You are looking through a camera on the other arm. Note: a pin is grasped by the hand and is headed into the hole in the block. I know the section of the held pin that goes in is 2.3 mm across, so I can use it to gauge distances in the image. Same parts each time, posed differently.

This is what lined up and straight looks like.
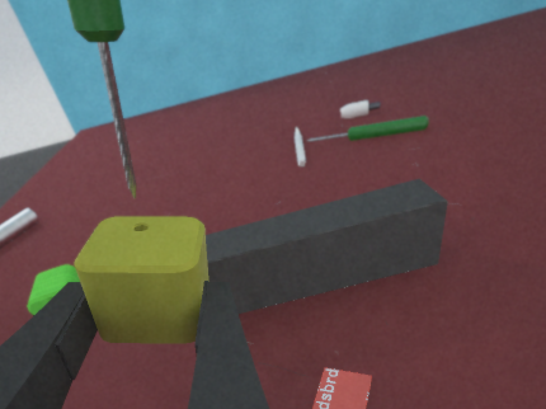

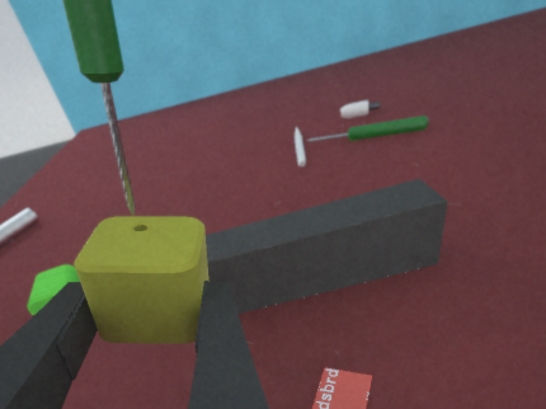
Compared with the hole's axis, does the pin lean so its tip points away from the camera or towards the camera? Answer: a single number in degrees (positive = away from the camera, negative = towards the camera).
-2.1
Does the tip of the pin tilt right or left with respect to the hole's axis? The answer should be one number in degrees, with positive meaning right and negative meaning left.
-0.1
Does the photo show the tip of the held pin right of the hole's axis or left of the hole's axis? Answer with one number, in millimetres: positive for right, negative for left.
-1.4
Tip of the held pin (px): (133, 216)
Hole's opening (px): (140, 227)

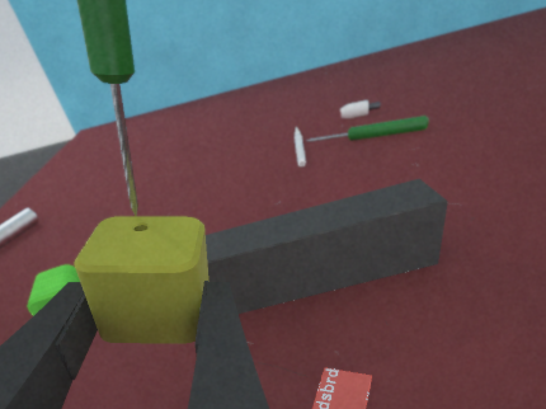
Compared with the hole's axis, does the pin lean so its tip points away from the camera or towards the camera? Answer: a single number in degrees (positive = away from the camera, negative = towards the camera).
-0.4
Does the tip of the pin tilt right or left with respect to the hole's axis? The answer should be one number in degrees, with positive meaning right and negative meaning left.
-2.6
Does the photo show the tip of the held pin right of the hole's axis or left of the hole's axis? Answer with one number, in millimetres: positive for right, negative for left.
-0.7
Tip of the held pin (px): (136, 216)
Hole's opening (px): (140, 227)

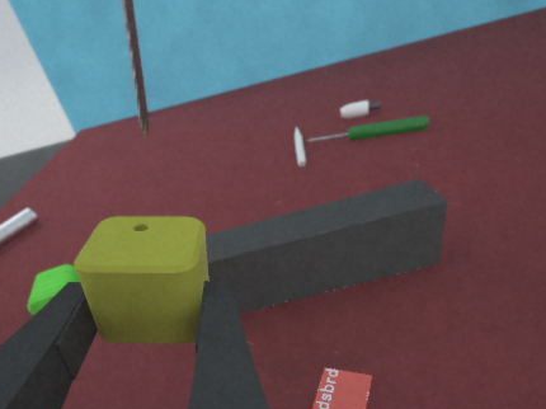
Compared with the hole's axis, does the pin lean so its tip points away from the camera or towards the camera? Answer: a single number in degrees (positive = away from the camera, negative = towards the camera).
8.4
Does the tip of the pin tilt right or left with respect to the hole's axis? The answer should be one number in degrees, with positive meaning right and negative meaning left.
-0.9
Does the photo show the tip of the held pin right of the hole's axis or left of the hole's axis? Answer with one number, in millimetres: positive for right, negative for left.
5.7
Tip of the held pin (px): (146, 137)
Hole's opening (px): (140, 227)
